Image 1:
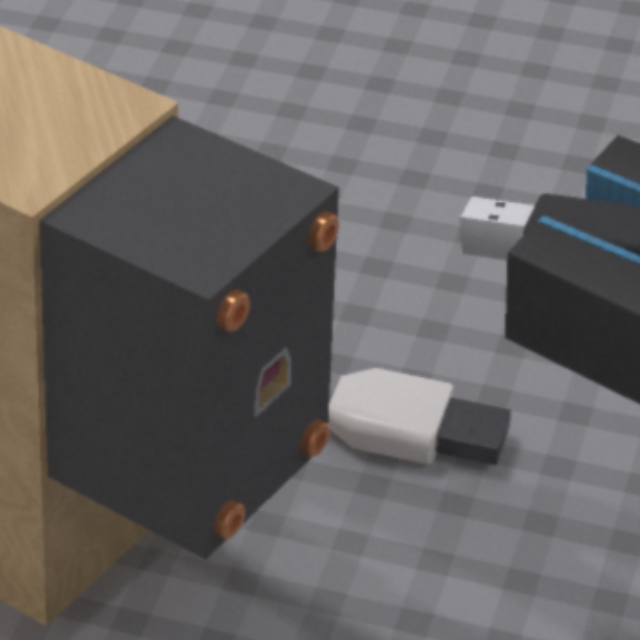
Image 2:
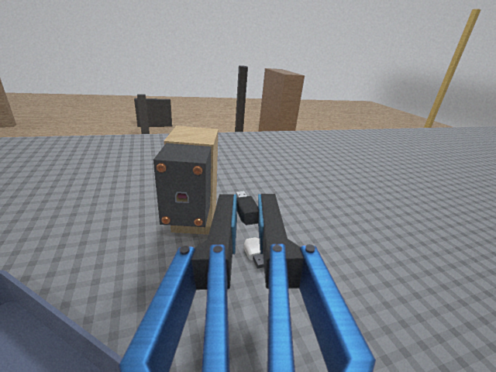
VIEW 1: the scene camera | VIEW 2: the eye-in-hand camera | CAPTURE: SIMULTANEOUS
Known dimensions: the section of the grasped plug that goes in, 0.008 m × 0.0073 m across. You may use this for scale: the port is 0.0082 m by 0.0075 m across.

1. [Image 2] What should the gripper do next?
Swing the grasped plug's tail end 11° left and 10° away from the camera, pivoting on its tip. Roll it 5° clockwise, as seen from its tail end. Move the grasped plug 41.1 mm left and 18.0 mm away from the camera. Then guide it straight in.
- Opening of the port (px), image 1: (273, 379)
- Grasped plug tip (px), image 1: (467, 222)
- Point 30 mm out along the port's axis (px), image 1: (426, 453)
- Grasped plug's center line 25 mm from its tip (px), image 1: (608, 243)
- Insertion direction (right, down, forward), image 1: [-0.78, -0.35, 0.51]
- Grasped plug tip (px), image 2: (240, 196)
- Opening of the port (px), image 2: (181, 197)
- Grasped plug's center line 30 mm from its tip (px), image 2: (250, 215)
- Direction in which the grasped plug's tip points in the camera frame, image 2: [-0.25, -0.37, 0.90]
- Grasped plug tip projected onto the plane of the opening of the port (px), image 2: (240, 189)
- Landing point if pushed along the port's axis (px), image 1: (418, 202)
